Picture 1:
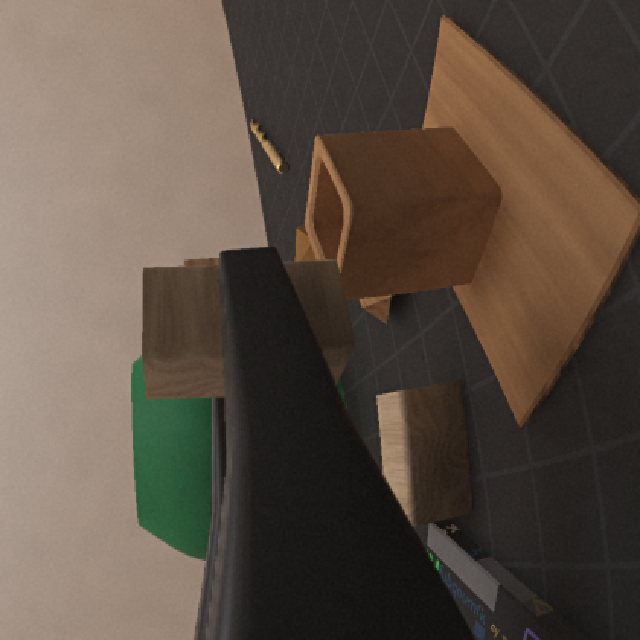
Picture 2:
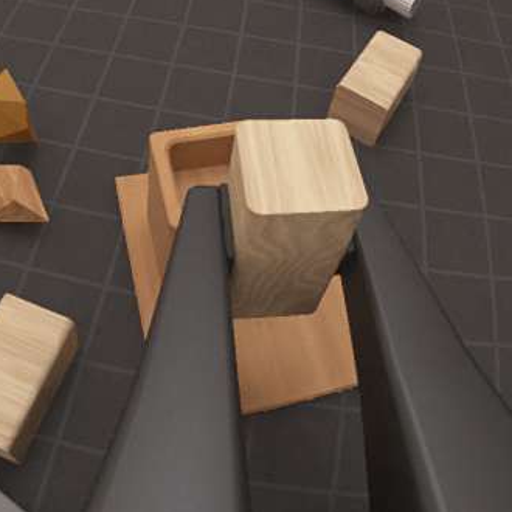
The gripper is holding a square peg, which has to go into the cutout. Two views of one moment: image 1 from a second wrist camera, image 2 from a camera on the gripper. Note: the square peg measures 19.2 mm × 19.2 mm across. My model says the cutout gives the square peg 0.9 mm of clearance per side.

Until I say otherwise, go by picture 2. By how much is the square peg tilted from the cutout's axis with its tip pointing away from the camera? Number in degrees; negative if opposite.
-3

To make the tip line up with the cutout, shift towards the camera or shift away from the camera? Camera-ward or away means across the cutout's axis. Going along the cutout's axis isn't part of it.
away

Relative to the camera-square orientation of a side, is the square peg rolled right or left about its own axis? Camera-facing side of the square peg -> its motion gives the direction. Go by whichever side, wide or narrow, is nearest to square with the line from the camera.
right

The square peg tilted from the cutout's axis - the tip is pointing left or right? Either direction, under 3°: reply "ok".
ok

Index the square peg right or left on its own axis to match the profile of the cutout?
right
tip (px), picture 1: (335, 325)
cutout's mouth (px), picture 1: (324, 217)
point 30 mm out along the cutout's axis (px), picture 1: (196, 227)
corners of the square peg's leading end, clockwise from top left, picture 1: (335, 253), (355, 344), (332, 393), (318, 310)
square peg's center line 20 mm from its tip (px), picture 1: (230, 331)
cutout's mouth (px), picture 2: (217, 169)
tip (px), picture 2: (265, 275)
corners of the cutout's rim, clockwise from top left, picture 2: (165, 142), (246, 130), (271, 198), (183, 212)
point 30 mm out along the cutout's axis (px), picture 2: (231, 81)
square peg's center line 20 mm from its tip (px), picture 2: (283, 219)
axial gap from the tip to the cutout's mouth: 6.7 mm
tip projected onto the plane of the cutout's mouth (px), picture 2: (260, 289)
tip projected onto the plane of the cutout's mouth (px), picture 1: (368, 321)

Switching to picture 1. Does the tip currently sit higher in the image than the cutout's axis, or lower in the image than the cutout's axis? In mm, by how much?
22.4 mm lower

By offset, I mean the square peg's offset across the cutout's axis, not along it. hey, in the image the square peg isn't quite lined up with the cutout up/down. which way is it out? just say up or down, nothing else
down

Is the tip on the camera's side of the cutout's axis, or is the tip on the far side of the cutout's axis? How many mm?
24.2 mm to the camera's side

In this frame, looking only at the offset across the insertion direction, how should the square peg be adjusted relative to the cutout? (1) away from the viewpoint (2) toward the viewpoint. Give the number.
1
